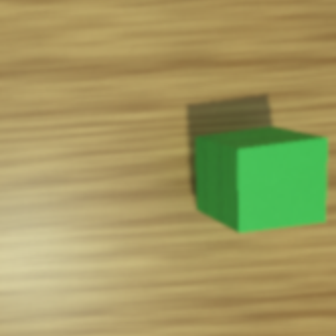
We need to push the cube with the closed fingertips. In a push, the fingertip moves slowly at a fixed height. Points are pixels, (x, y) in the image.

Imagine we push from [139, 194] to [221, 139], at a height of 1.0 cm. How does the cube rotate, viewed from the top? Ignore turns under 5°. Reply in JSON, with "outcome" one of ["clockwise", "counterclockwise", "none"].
{"outcome": "clockwise"}
